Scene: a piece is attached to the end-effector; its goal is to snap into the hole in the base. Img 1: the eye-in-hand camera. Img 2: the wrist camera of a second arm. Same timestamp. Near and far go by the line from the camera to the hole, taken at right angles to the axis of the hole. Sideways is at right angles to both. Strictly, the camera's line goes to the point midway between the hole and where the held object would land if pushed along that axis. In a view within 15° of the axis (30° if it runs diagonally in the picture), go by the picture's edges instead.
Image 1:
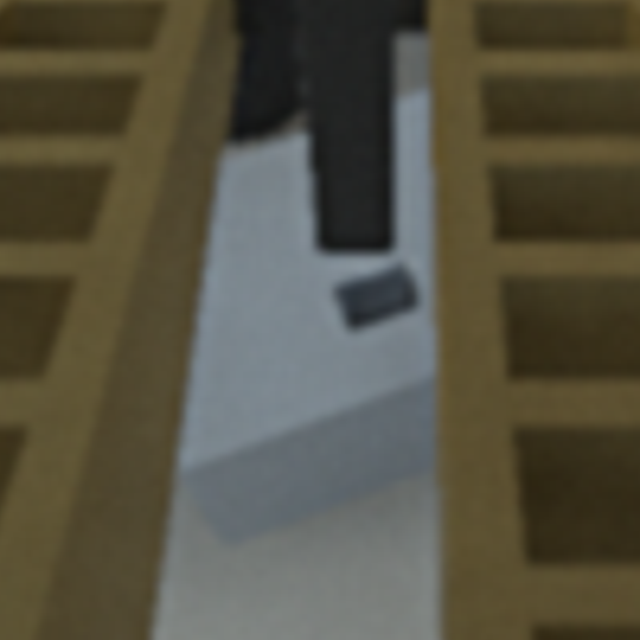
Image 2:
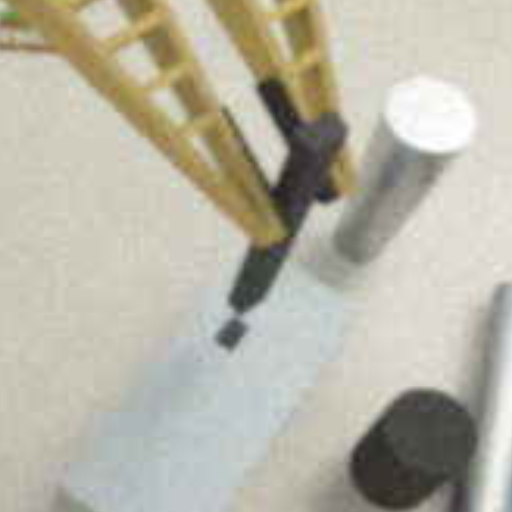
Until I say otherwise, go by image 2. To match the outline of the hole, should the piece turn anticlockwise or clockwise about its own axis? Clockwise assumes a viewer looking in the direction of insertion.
Anticlockwise
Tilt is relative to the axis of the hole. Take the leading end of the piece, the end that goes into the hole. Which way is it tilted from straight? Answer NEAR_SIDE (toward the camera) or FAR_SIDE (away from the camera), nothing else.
FAR_SIDE
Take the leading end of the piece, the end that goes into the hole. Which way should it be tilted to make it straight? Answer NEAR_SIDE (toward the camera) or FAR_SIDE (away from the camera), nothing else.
NEAR_SIDE
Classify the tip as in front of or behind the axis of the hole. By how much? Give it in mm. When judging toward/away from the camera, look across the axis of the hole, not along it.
Behind, 1 mm
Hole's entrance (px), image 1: [378, 295]
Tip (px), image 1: [356, 231]
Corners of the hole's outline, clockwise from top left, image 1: [333, 286], [407, 259], [424, 304], [349, 332]
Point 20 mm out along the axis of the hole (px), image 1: [358, 215]
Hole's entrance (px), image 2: [231, 333]
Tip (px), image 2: [245, 300]
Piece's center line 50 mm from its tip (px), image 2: [287, 209]
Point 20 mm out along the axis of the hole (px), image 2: [247, 297]
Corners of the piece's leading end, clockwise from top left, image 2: [224, 300], [253, 281], [267, 299], [238, 318]
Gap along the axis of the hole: 17 mm
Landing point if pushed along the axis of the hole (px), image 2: [232, 331]
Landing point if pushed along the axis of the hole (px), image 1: [374, 299]
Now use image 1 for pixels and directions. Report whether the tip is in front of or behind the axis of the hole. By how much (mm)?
0 mm
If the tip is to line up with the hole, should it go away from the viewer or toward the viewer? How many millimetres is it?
0 mm
